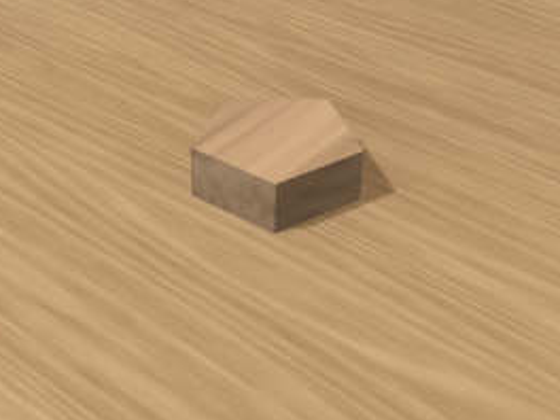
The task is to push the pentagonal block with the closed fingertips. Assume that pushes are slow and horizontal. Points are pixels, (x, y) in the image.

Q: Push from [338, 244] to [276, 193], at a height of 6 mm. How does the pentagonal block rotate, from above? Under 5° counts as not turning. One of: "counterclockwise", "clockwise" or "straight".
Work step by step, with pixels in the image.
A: In the image, it goes mostly left.
The center of mass is at [276, 158].
The push's line passes below the center of mass.
Pushing left, below the center of mass, turns it clockwise.
Answer: clockwise
